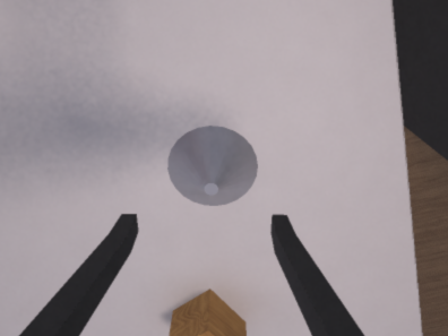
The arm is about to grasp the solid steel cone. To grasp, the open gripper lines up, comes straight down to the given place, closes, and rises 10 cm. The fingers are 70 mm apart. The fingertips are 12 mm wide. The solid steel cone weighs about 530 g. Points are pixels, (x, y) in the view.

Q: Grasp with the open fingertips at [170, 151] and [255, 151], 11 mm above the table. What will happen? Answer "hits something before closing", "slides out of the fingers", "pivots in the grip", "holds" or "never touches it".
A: slides out of the fingers
